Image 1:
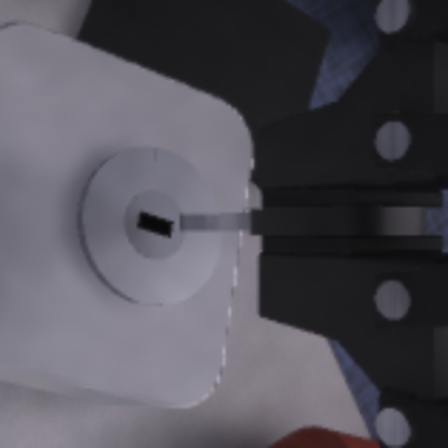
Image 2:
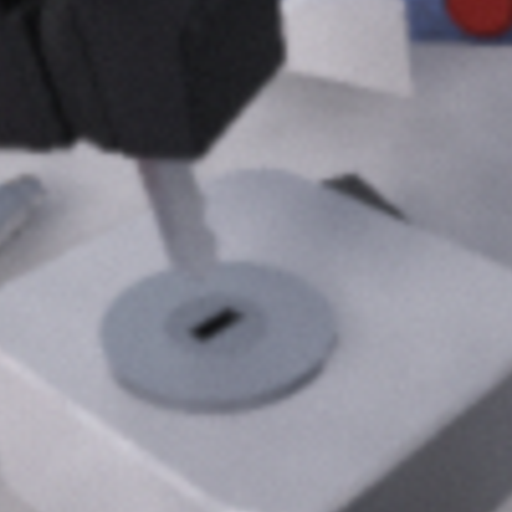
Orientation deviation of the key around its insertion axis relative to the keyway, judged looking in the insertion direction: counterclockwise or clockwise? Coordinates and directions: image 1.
counterclockwise
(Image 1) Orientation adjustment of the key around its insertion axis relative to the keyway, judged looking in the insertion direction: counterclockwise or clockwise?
clockwise
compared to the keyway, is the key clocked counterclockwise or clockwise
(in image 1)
counterclockwise
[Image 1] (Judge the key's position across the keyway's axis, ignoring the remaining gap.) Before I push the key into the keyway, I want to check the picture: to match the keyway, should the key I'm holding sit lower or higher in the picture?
higher
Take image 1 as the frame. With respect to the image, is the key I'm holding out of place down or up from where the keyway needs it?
down
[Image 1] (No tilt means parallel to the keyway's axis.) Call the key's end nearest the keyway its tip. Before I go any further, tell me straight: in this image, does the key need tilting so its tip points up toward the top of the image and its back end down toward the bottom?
No
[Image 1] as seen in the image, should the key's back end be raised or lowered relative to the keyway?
it should be raised.
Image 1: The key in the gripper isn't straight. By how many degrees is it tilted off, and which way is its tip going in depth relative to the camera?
6°, tip toward the camera
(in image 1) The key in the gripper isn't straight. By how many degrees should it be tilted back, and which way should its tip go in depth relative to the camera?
6°, tip away from the camera
